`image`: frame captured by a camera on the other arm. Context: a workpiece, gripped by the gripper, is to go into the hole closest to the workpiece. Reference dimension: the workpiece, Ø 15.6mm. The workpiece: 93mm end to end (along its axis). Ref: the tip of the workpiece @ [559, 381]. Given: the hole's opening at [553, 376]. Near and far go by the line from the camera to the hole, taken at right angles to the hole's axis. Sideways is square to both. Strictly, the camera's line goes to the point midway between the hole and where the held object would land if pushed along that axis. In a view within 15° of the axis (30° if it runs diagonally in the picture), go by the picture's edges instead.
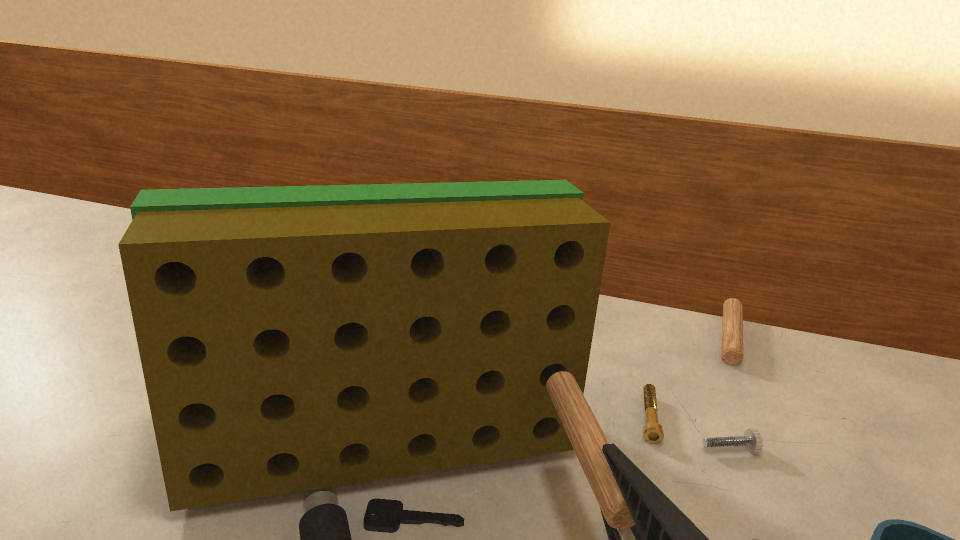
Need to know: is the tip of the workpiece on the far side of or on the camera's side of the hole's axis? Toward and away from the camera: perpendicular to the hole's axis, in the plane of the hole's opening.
camera's side

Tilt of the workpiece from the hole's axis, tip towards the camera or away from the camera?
away

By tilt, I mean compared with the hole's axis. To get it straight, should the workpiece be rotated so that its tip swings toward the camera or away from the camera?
Toward the camera

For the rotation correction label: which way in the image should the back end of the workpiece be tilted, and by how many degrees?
Right, 5°

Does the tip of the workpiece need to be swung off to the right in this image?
No.
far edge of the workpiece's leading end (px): [564, 388]
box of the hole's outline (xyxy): [539, 363, 566, 388]
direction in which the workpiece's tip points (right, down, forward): [-0.17, -0.42, 0.89]
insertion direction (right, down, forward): [-0.27, -0.42, 0.87]
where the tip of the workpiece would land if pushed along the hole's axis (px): [553, 373]
